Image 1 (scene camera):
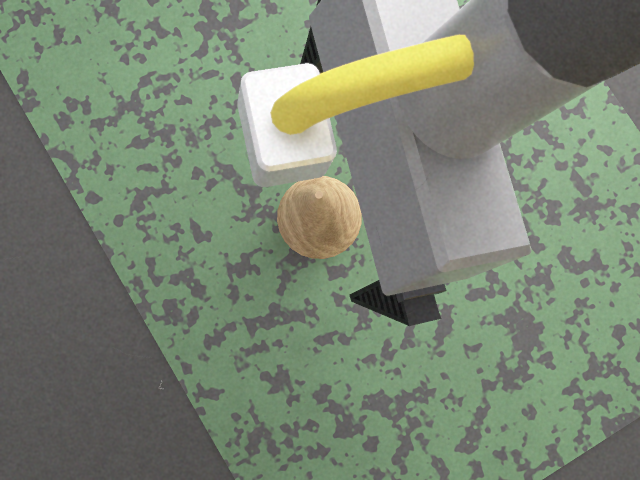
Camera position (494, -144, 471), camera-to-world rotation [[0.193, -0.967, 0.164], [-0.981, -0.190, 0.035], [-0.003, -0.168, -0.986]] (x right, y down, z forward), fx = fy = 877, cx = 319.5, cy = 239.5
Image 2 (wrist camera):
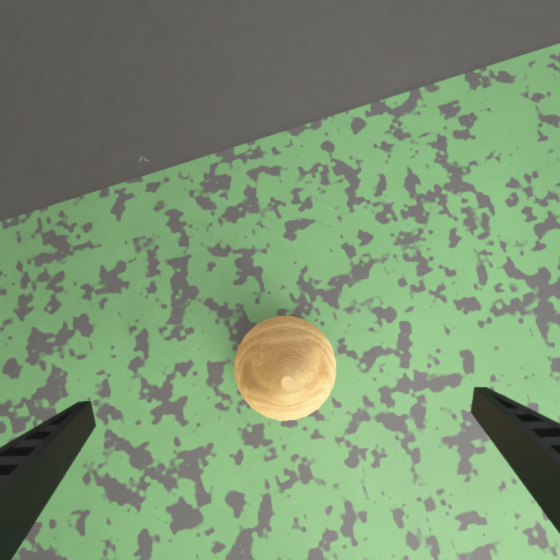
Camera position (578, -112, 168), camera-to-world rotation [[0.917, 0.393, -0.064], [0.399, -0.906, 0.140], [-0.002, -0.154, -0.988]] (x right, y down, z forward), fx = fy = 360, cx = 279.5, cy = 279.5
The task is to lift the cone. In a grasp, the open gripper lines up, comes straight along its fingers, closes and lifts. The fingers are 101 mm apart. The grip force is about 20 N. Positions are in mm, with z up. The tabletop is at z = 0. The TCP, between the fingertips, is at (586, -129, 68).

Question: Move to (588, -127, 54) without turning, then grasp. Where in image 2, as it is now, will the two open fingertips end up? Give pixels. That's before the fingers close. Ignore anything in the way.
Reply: (125, 399) and (457, 387)

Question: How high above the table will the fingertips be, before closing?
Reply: 54 mm

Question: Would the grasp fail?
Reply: Yes.
